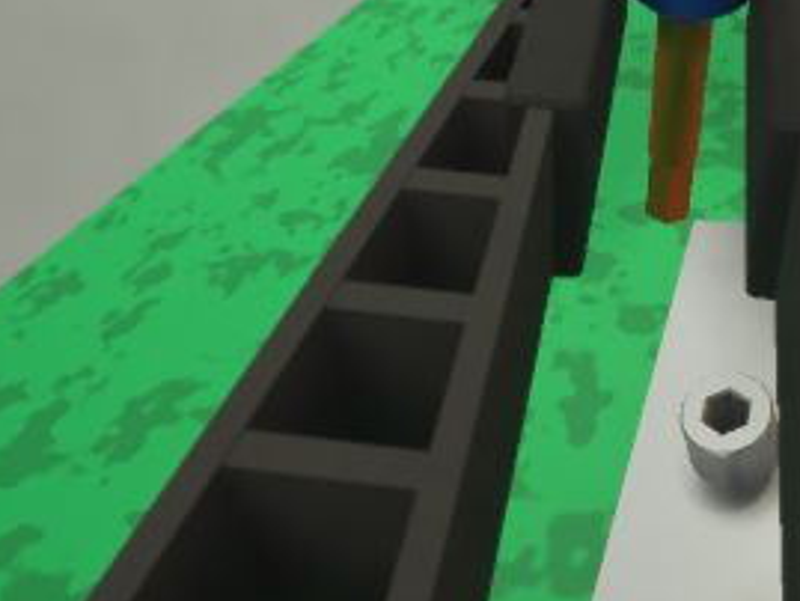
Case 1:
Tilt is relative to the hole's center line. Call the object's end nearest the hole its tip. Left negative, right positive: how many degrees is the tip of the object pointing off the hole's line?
-14°

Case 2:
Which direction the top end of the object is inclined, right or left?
It is inclined to the right.

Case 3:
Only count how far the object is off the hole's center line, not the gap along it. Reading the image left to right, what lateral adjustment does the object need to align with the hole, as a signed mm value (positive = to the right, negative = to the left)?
+1.2 mm

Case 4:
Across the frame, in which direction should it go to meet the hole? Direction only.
right

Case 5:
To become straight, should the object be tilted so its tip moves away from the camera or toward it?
It should be tilted so its tip moves toward the camera.

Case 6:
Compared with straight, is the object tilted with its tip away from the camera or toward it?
It's tilted with its tip away from the camera.

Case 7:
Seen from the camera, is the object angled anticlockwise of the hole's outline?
Yes

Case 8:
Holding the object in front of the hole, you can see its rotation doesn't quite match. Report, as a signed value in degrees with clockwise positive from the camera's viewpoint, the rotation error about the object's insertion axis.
-8 degrees
